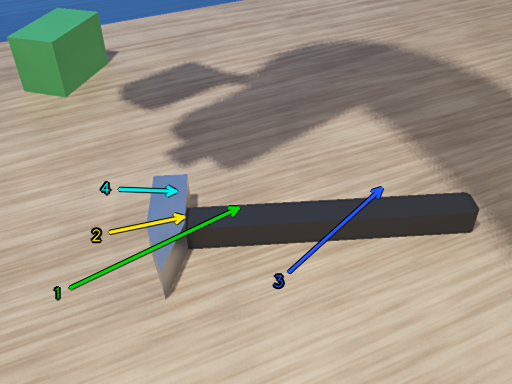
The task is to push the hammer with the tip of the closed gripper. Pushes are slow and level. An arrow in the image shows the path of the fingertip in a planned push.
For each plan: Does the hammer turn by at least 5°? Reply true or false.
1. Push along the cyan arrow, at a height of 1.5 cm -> true
